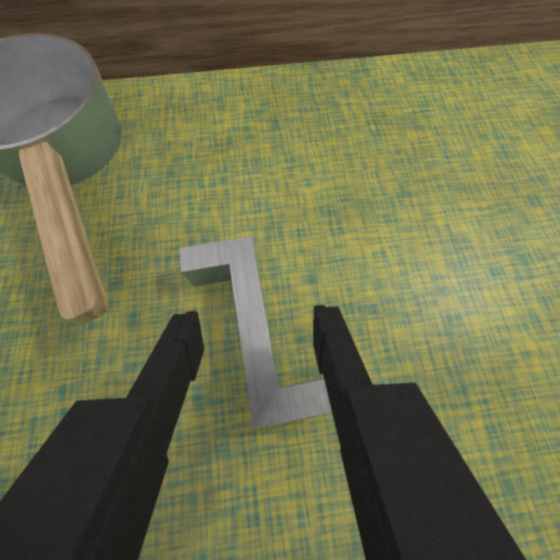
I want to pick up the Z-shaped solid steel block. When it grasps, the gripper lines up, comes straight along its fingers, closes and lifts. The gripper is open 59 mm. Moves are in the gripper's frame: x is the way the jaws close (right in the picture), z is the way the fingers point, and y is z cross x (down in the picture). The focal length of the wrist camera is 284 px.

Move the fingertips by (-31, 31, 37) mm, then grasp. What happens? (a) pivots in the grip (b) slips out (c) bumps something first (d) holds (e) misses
c

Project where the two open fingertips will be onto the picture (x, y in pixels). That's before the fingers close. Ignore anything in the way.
(175, 339) and (260, 335)

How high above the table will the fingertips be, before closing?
22 mm

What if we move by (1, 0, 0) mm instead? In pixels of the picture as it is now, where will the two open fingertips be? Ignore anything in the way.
(204, 330) and (315, 325)

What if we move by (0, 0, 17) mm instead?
(207, 313) and (308, 309)

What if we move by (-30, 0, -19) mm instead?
(127, 357) and (254, 351)

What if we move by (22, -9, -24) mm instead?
(236, 344) and (369, 337)

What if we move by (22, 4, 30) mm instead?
(248, 306) and (341, 301)

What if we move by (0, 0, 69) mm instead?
(221, 276) and (299, 273)

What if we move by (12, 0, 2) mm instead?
(225, 327) and (335, 322)
